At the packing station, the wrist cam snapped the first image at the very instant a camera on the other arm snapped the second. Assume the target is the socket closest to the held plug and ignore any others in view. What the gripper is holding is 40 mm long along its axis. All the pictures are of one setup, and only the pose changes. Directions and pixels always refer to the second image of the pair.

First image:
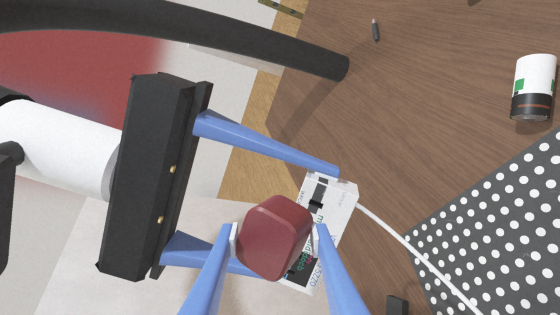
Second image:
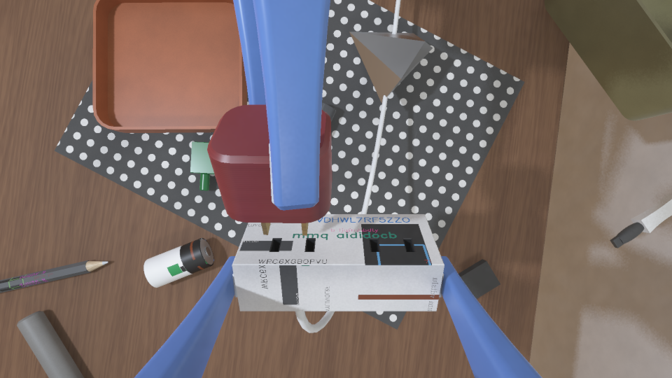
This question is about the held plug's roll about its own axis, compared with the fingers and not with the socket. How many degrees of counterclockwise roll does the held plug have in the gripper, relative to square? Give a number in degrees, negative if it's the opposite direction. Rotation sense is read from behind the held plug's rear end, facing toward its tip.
-21
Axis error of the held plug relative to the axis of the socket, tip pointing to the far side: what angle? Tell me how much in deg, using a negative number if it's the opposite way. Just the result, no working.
+14
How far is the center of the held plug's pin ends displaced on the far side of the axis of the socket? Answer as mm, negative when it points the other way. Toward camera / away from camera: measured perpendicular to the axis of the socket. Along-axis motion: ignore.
-8

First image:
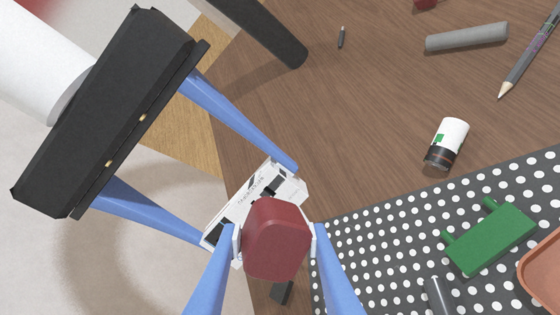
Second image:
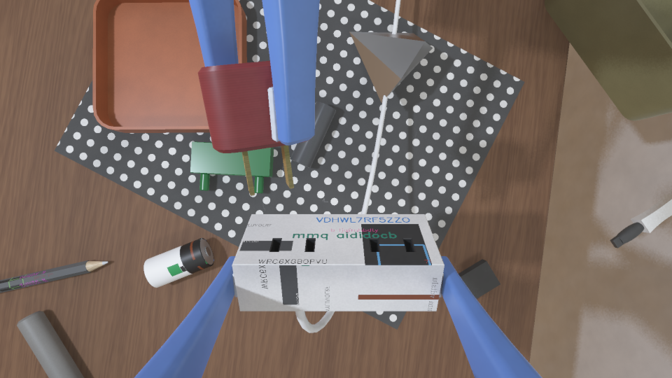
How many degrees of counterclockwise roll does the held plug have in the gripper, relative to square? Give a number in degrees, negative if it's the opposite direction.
-22
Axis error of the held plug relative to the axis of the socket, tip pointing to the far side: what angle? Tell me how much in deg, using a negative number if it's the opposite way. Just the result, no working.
-11
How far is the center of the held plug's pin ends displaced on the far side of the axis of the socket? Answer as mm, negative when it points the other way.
-2
